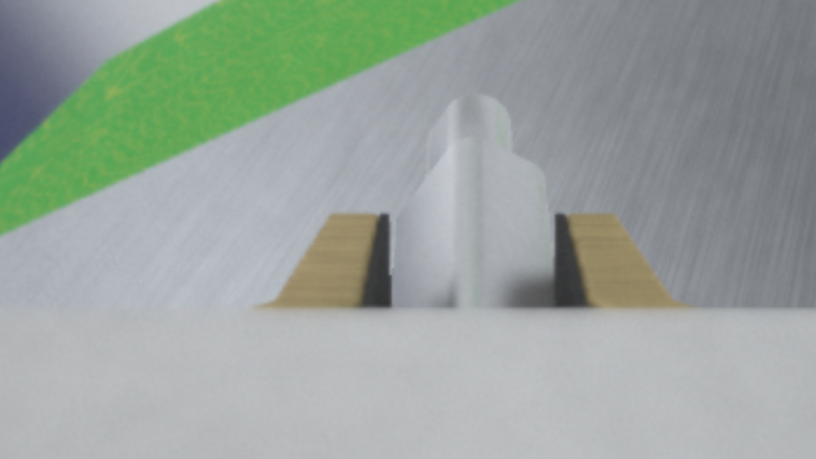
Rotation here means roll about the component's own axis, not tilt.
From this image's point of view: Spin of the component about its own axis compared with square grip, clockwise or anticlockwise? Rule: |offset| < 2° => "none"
clockwise

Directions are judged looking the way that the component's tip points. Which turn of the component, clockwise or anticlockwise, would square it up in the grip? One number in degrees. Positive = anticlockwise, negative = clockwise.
30.9

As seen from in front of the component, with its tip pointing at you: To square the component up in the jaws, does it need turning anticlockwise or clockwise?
clockwise

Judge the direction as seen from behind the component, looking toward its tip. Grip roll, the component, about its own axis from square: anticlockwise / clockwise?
clockwise
